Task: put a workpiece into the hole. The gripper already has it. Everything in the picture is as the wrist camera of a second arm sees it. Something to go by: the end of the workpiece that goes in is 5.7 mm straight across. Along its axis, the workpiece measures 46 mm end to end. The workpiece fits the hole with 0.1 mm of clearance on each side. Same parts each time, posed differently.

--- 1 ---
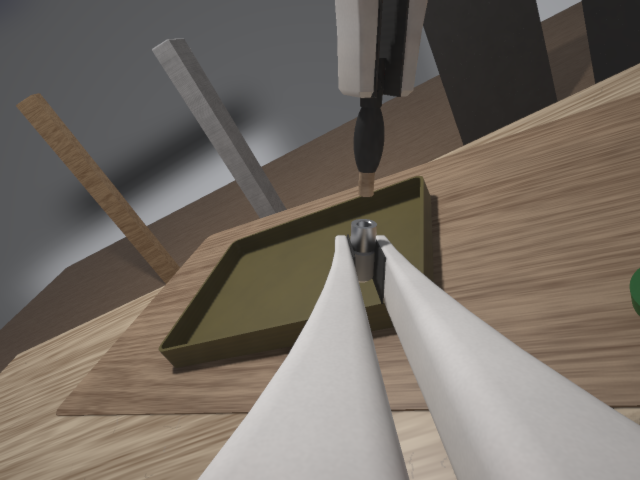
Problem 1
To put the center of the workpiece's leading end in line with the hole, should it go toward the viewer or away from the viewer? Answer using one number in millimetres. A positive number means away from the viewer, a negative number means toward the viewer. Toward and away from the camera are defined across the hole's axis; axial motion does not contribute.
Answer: 0
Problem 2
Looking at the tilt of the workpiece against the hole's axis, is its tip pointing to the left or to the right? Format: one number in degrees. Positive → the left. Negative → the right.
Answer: 0
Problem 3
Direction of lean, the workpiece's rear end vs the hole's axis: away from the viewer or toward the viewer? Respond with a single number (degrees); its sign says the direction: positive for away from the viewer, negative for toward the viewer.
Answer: 0
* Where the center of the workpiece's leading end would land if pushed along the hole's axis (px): (364, 223)

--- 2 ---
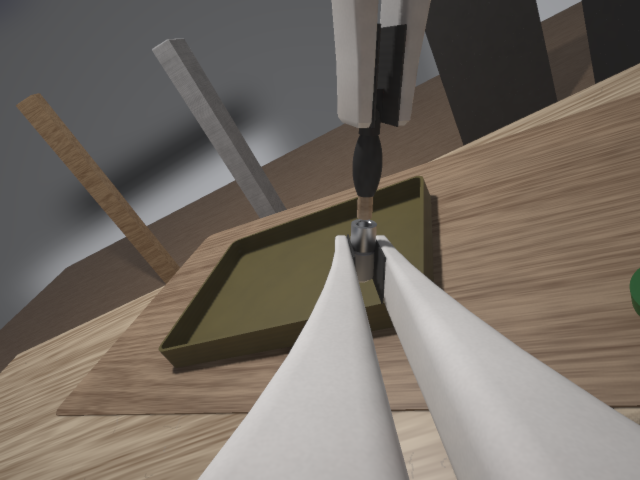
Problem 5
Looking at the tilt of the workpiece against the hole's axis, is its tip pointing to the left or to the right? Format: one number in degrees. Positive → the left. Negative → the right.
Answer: 0
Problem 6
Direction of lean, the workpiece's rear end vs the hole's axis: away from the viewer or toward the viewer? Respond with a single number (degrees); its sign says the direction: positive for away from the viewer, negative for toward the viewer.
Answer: 0
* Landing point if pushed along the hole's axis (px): (364, 223)

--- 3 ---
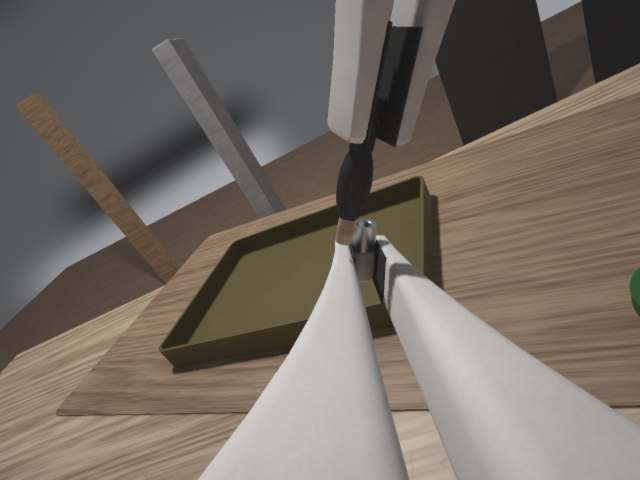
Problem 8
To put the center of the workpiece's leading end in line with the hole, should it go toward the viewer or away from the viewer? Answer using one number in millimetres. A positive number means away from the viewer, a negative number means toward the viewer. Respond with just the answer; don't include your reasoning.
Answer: 22
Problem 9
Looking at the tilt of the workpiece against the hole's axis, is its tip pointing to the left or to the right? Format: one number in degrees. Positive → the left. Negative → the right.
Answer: 8
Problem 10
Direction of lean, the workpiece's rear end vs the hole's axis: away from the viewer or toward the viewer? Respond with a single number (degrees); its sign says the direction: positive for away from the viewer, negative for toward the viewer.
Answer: -1
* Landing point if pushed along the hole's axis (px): (343, 247)

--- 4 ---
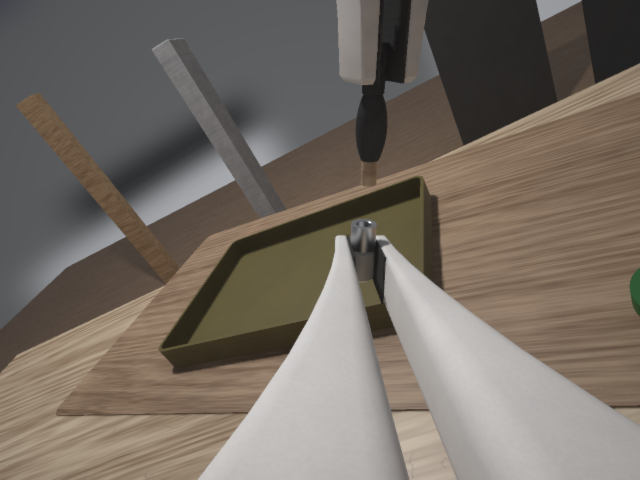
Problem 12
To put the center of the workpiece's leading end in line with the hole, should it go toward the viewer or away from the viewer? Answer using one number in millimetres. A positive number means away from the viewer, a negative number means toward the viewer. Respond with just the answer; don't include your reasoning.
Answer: 1
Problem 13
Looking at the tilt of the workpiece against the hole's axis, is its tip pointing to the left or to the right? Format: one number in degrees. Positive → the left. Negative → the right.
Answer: 0
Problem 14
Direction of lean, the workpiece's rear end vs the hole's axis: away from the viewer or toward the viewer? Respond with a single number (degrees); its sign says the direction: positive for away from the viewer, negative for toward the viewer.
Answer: -3
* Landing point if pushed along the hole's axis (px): (365, 224)

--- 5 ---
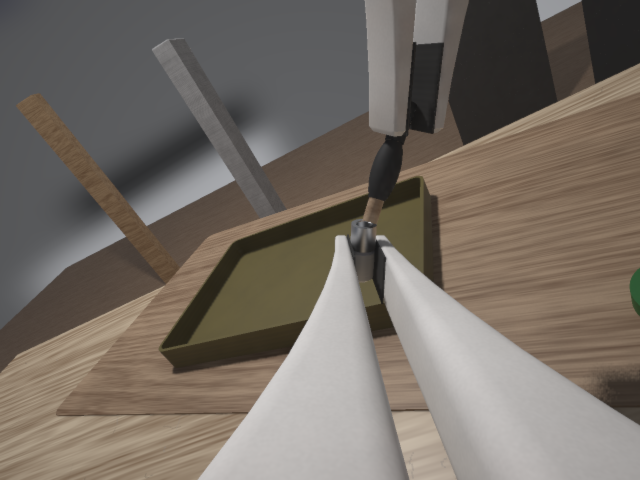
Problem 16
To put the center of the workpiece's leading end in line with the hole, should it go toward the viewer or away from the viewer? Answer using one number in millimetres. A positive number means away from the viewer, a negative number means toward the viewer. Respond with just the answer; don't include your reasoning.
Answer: 2
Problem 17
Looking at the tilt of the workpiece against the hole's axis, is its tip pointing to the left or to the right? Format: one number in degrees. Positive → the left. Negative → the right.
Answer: 14
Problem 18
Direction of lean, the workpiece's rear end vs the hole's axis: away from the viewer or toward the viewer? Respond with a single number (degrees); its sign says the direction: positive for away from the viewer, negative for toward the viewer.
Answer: 22
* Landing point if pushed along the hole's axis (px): (369, 225)
